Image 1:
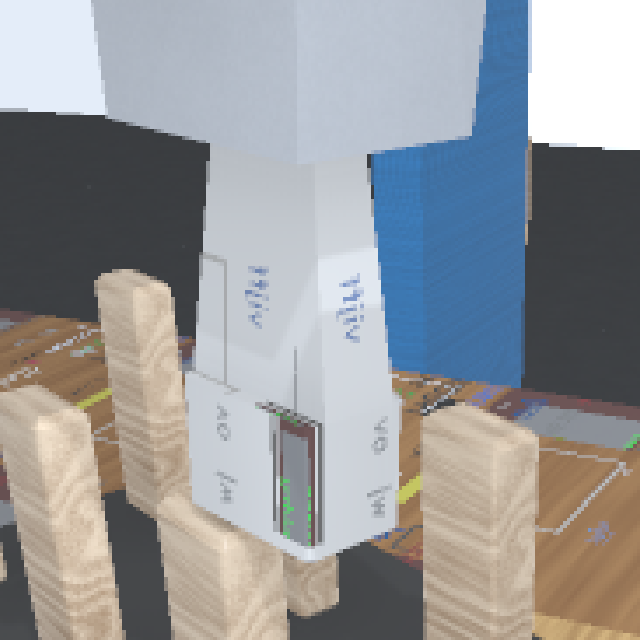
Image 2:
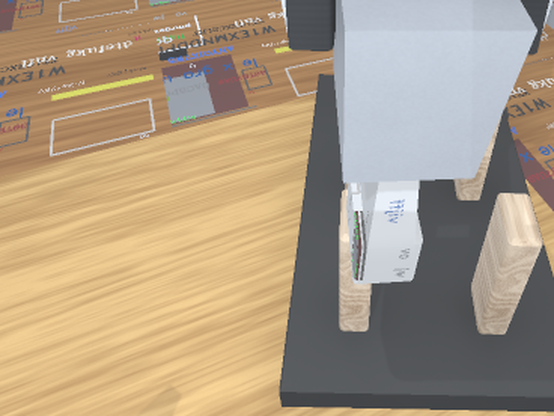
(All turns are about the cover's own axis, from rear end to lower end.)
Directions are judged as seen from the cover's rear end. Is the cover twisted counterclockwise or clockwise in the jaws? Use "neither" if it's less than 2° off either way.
counterclockwise

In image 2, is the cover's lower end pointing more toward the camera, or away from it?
away
